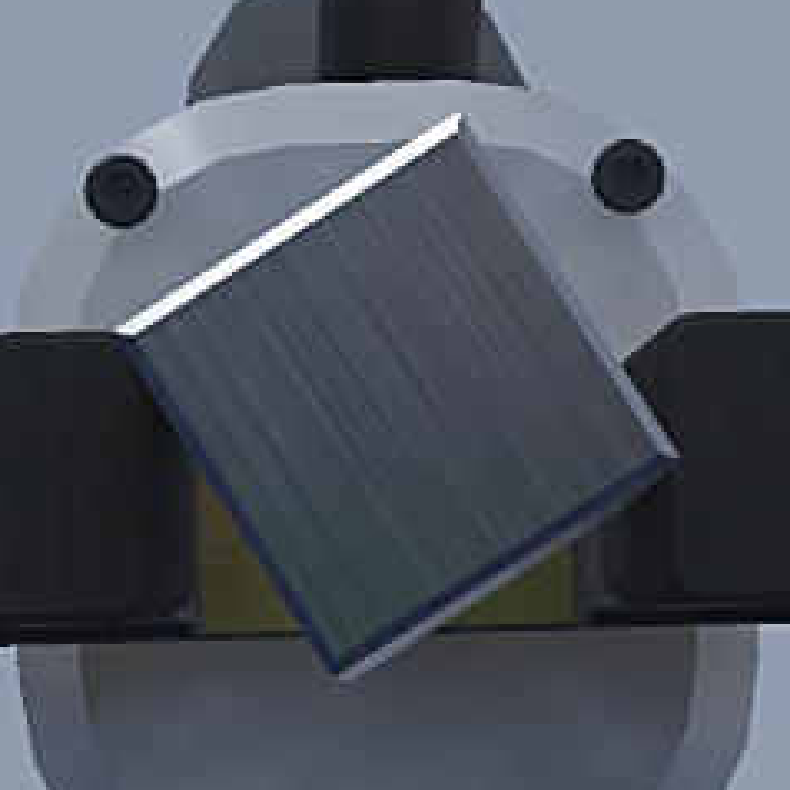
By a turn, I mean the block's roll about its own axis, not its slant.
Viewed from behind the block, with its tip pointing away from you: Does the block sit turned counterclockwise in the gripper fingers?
No
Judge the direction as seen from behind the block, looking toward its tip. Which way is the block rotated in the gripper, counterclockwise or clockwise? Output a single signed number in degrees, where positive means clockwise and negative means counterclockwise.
+31
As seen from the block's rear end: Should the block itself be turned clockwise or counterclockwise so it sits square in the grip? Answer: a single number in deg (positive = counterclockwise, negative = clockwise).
+31
